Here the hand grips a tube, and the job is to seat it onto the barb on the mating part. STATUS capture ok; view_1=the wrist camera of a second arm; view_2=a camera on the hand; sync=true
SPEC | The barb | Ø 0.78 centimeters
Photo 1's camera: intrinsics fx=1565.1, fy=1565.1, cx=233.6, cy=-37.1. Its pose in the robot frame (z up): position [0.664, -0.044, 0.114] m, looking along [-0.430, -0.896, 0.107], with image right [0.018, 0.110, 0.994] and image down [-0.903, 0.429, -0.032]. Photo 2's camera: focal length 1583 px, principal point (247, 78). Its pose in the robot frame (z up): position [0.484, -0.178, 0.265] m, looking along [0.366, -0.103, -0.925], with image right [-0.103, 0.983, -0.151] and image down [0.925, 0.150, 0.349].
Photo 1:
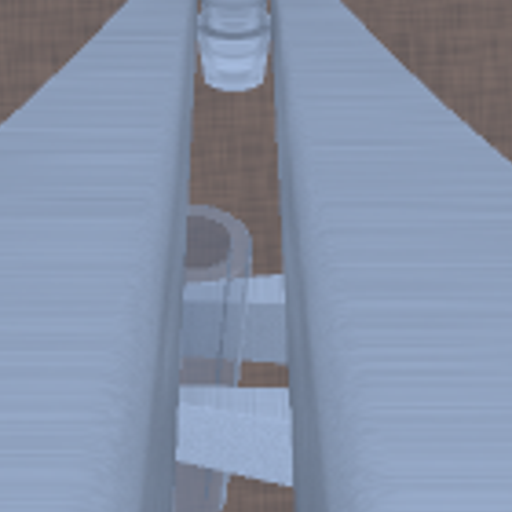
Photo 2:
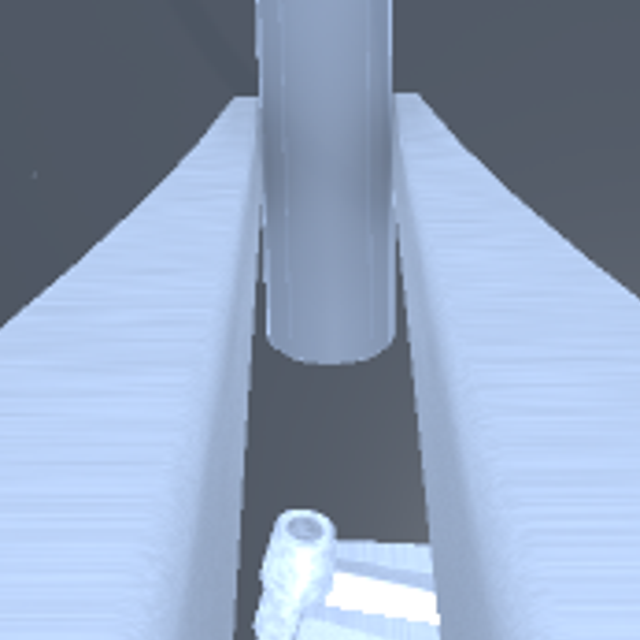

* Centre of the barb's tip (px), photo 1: (234, 76)
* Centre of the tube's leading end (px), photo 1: (194, 241)
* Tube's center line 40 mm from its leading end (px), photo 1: (175, 483)
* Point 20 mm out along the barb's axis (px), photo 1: (234, 238)
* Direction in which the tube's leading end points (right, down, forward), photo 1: [0.07, -0.83, -0.55]
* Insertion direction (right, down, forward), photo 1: [0.00, -0.90, -0.43]
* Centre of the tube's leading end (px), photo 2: (330, 335)
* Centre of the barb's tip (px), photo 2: (305, 528)
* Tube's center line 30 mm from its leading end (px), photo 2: (324, 45)
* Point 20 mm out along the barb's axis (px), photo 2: (328, 361)
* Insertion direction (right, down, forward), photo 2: [-0.10, 0.92, 0.38]
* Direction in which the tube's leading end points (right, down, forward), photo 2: [0.03, 0.95, 0.31]
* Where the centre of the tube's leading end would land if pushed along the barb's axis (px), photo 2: (307, 502)
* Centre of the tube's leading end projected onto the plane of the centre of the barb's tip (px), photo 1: (192, 77)
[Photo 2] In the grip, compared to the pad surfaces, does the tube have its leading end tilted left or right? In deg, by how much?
0 deg
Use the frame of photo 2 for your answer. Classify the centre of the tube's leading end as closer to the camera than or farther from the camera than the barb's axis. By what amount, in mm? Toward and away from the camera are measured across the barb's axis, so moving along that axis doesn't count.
Farther, 4.2 mm
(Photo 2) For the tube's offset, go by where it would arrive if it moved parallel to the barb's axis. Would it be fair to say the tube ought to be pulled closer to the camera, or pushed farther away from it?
pulled
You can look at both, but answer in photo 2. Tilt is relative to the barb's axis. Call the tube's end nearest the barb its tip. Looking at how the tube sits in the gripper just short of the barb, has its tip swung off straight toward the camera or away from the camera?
Its tip has swung 4° toward the camera.
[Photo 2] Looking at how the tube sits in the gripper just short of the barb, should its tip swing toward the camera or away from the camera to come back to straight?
Its tip should swing 4° away from the camera.
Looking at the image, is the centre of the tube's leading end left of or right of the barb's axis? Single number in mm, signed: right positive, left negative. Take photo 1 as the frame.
-4.3
